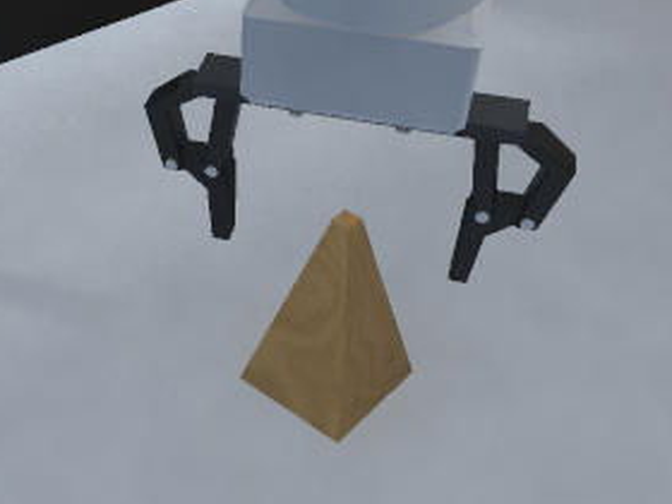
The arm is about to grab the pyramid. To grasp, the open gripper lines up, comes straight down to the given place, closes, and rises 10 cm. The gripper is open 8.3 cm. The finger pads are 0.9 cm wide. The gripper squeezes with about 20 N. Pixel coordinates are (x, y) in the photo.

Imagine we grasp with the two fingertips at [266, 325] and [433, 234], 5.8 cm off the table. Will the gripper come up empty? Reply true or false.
false
